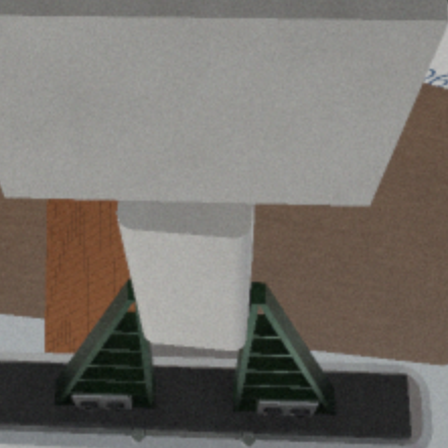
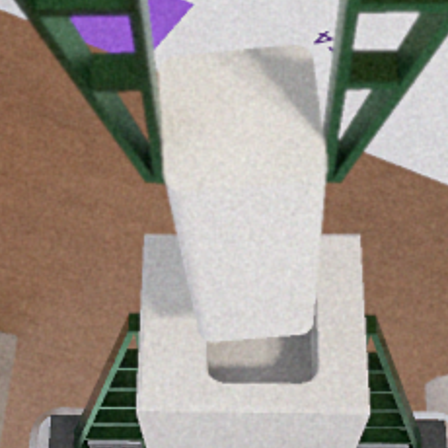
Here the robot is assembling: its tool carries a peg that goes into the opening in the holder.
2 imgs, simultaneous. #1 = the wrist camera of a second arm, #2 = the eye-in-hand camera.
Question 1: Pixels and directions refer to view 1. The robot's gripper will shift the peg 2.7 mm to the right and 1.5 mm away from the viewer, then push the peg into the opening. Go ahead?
Not yet. That move goes the wrong way. Swing the peg's tail end 2.4 degrees to the left and 2.0 degrees away from the viewer, pivoting on its leading end. Roll it 4.6 degrees clockwise, as seen from its tail end. Move the peg 2.7 mm to the left and 1.5 mm away from the viewer. Then slide it straight in.
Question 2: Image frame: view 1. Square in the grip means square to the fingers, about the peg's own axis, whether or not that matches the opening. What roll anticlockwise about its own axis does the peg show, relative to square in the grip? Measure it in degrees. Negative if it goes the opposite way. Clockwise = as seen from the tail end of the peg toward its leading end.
4.6
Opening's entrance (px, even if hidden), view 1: (172, 85)
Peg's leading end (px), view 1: (188, 172)
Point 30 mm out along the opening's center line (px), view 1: (173, 165)
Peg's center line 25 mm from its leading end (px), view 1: (192, 227)
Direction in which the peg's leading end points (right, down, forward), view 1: [-0.09, -0.47, -0.88]
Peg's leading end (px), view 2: (252, 284)
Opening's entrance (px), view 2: (261, 329)
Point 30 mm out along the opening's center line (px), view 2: (265, 276)
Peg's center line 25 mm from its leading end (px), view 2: (248, 234)
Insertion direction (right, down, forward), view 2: [0.04, 0.44, 0.90]
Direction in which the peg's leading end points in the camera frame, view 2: [0.09, 0.41, 0.91]
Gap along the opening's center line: 29.5 mm
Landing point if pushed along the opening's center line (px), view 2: (249, 335)
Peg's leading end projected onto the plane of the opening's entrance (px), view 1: (190, 94)
